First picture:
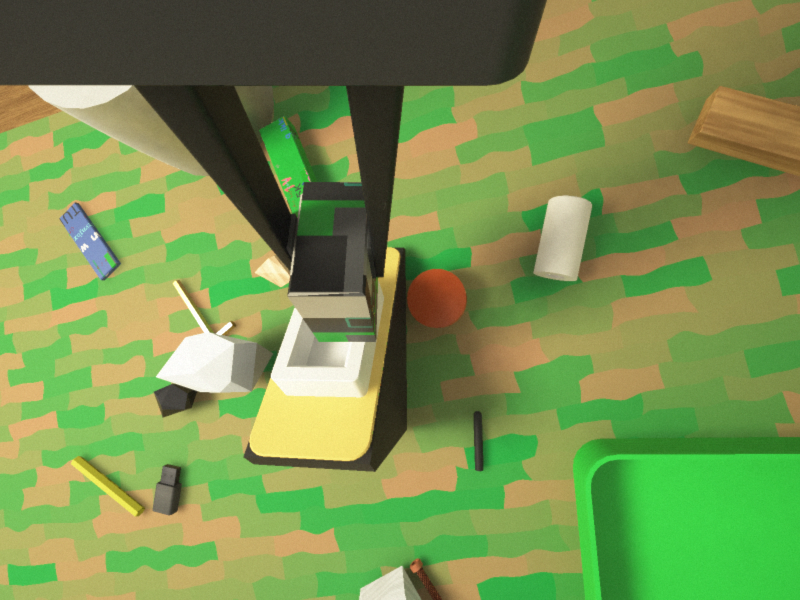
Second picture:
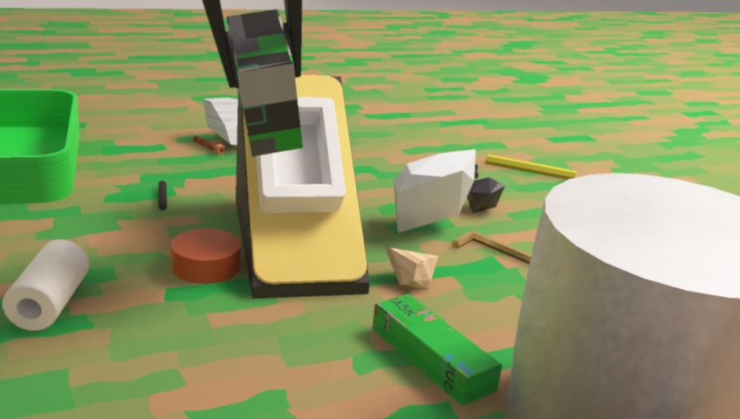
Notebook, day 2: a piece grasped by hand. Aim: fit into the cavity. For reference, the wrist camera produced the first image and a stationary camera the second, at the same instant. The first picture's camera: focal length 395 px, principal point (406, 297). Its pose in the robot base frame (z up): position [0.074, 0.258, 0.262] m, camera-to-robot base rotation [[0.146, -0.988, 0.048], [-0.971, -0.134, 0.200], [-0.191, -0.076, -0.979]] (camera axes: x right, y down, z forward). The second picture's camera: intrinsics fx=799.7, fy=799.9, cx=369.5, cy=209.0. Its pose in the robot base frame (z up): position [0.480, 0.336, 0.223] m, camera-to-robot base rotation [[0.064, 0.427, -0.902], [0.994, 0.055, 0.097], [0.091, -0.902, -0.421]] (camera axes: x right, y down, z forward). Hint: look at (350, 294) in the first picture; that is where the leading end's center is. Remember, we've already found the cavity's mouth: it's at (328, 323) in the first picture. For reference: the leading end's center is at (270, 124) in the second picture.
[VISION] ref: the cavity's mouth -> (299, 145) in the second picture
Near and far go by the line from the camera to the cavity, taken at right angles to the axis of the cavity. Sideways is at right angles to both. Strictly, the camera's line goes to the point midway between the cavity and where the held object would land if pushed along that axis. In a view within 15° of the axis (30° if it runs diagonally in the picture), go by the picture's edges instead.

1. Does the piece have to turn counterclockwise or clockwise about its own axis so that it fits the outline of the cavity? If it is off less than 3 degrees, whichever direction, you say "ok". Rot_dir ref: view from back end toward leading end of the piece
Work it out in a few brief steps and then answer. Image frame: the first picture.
Across its leading end, its midline runs from (325, 294) to (375, 294)
Matched to the cavity, that would run from (325, 292) to (375, 296)
So it's rolled about 4° counterclockwise
=> clockwise
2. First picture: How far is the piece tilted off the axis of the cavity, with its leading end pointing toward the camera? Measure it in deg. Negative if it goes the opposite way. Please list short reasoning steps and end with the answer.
Leading end at (350, 294)
50 mm back along its center line: (332, 238)
If it were straight, that would be at (315, 210)
The difference has a component of 26.5 px toward the camera
At about 1.63 px/mm, that's 26.5 / 1.63 = 16.3 mm
Its back end leans asin(16.3 / 50) = 19° that way, so its leading end points away from the camera
=> -19
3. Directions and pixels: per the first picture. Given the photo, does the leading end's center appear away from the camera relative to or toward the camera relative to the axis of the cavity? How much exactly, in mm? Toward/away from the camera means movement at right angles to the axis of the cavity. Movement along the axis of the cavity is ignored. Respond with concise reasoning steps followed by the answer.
The first picture: leading end at (350, 294), cavity at (328, 323)
The second picture: leading end at (270, 124), cavity at (299, 145)
Let g be the gap along the axis, d the offset away from the first picture's camera, and s the offset to the right in the first picture
s ≈ 16.1 mm
In the first picture it looks 7.1 mm out along the axis: 0.66 g + 0.75 d - 0.04 s = 7.1
In the second picture it looks 7.0 mm out along the axis: 0.57 g - 0.56 d - 0.6 s = 7.0
Solving: g = 21.1 mm, d = -8.3 mm
=> 8.3 mm toward
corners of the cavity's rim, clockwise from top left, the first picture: (315, 289), (360, 287), (343, 363), (291, 363)
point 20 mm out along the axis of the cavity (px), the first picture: (315, 299)
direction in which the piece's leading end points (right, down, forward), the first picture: [0.00, 0.40, 0.92]
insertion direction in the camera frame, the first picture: [0.16, 0.63, 0.76]
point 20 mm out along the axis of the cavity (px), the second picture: (304, 123)
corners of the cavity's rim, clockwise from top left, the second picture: (272, 109), (319, 109), (328, 182), (278, 182)
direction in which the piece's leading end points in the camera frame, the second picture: [0.02, 0.70, 0.72]
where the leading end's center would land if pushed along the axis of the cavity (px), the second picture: (267, 146)
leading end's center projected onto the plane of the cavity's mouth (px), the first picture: (361, 320)
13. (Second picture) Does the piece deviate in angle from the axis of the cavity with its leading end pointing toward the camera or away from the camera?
toward
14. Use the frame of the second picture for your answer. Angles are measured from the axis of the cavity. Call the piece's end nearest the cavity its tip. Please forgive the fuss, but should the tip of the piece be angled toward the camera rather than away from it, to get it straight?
No
